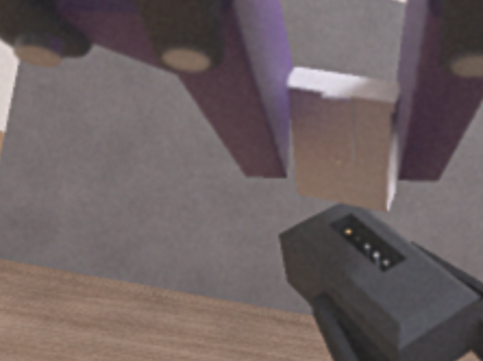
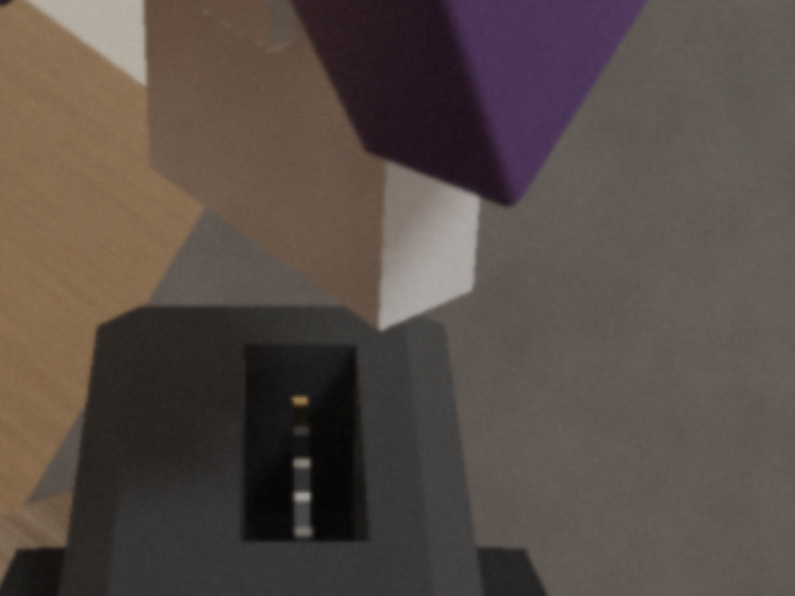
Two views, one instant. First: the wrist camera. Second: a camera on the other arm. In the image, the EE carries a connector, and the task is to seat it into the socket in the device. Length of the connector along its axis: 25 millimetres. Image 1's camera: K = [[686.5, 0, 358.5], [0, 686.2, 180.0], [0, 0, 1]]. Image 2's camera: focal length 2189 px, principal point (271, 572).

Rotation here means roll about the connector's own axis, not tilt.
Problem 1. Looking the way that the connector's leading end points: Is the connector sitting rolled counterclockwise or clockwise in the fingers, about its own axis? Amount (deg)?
clockwise, 15.2 degrees
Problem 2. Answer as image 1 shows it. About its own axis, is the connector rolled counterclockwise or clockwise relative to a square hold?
clockwise
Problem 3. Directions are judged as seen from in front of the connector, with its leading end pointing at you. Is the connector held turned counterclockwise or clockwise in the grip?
counterclockwise
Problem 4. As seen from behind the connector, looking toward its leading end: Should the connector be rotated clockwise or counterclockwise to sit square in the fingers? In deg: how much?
counterclockwise, 15.2 degrees
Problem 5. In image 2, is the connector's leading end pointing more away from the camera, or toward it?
away
